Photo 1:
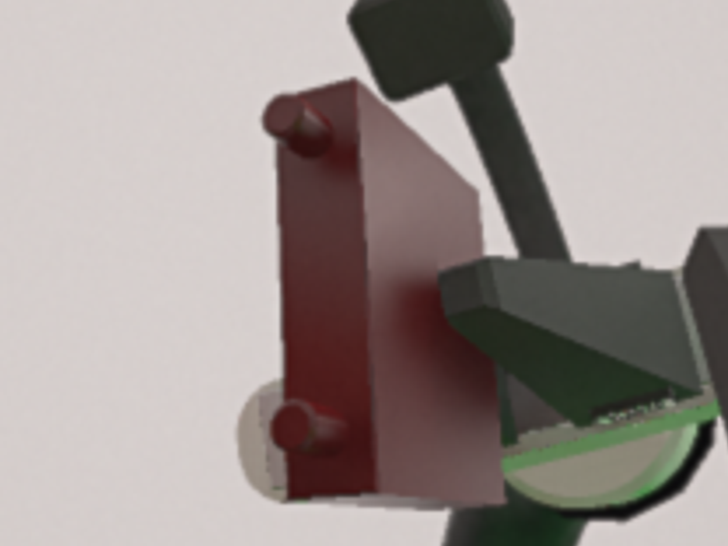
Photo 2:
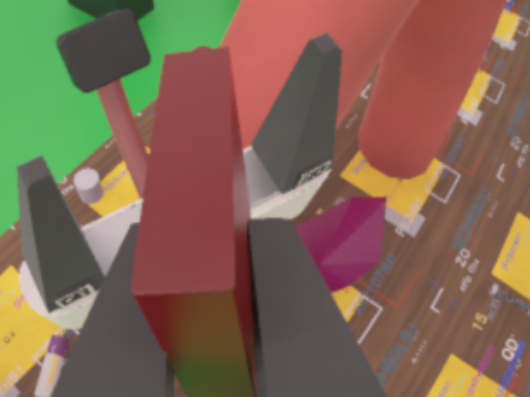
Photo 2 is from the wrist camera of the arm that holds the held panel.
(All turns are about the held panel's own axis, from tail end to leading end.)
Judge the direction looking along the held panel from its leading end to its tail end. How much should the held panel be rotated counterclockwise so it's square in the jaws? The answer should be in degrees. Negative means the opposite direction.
6.9
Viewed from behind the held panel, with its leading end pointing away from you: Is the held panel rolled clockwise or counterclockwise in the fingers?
counterclockwise
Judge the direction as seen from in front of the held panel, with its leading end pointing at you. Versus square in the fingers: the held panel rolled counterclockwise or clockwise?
clockwise
